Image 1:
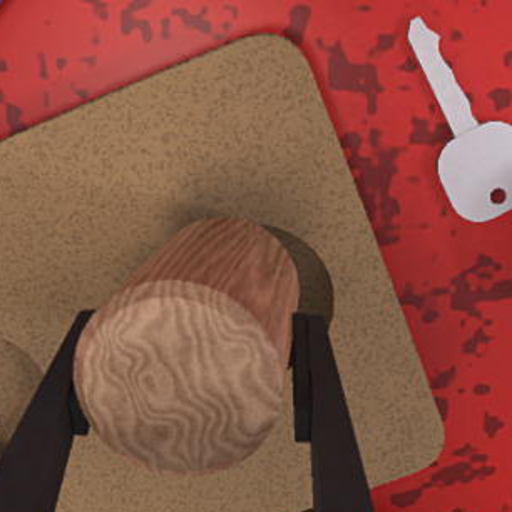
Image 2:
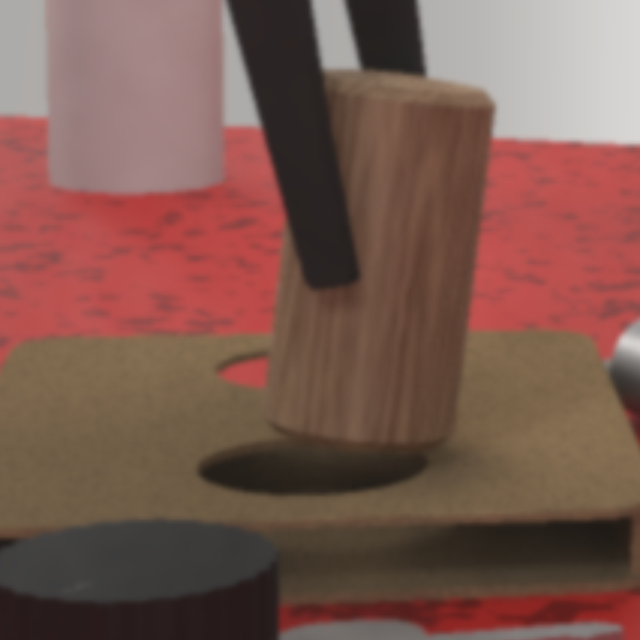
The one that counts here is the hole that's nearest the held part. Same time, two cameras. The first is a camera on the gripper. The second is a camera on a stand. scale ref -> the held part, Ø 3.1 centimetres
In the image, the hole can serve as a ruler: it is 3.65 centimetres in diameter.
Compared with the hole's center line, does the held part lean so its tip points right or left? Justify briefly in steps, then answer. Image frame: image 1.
Tip at (225, 286)
50 mm back along its center line: (183, 368)
If it were straight, that would be at (210, 396)
The difference has a component of 29.0 px left
At about 6.54 px/mm, that's 29.0 / 6.54 = 4.4 mm
Its rear end leans asin(4.4 / 50) = 5° that way, so its tip points right
=> right

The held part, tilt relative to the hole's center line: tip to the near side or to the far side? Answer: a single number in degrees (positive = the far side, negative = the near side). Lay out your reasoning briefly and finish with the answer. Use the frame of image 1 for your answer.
If it were straight, the held part would be seen about 20° from end-on
It's seen about 16° from end-on
Its rear end leans 20 - 16 = 4° to the near side, so its tip points to the far side
=> +4

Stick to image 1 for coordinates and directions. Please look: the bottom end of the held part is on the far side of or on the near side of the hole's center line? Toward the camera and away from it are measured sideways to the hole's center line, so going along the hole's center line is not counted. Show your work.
Image 1: tip at (225, 286), hole at (251, 303)
Image 2: tip at (358, 433), hole at (313, 465)
Let g be the gap along the axis, d the offset away from image 1's camera, and s the offset to the right in image 1
s ≈ -5.8 mm
In image 1 it looks -3.3 mm out along the axis: 0.36 g + 0.93 d + 0.04 s = -3.3
In image 2 it looks 5.0 mm out along the axis: 0.97 g + 0.12 d - 0.23 s = 5.0
Solving: g = 4.4 mm, d = -5.0 mm
=> near side
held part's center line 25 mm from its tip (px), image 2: (376, 283)
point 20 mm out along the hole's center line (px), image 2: (313, 344)
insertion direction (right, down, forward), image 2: [-0.04, 0.99, 0.15]
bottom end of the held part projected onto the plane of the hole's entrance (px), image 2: (358, 459)
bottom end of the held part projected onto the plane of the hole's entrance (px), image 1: (226, 280)

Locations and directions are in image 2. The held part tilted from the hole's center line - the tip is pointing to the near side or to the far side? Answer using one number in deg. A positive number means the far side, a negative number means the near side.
-2

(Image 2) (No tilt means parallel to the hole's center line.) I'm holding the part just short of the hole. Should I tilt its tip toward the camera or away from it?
Away from the camera.
